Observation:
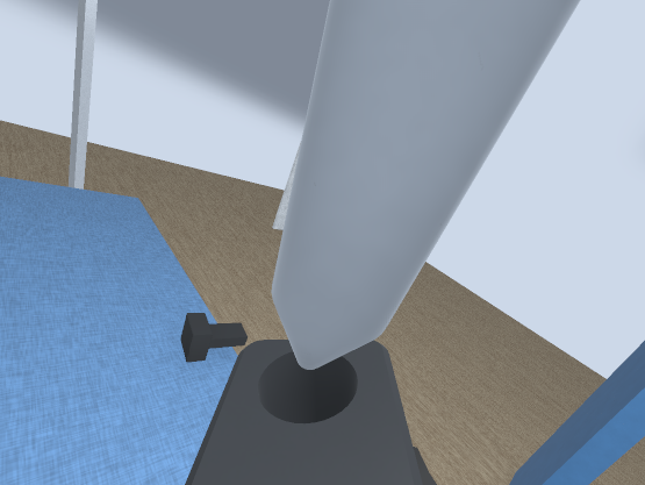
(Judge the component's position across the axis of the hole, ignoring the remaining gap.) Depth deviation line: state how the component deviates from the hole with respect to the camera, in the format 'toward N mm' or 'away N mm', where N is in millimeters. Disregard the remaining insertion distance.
toward 3.0 mm
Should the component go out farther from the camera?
Yes
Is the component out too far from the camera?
No
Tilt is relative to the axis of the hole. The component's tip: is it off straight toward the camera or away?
Away, by 15°.
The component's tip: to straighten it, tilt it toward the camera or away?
Toward, by 15°.
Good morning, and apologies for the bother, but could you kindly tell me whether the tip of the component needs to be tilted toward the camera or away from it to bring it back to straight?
Toward
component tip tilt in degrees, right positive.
-14
